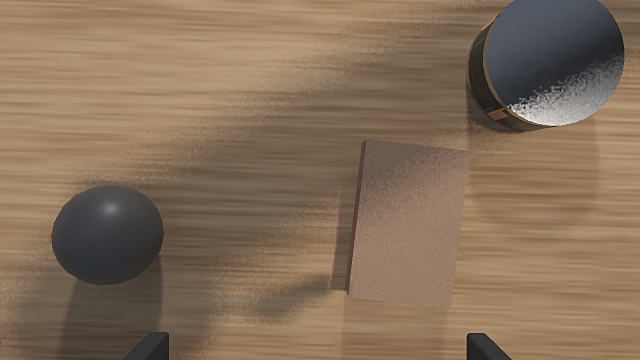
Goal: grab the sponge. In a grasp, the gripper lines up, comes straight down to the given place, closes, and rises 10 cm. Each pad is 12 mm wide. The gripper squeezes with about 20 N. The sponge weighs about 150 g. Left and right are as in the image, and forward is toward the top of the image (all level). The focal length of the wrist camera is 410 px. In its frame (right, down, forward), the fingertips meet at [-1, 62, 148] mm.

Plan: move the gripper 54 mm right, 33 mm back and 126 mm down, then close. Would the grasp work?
No.

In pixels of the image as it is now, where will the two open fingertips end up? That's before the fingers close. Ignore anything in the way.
[318, 317] and [478, 317]
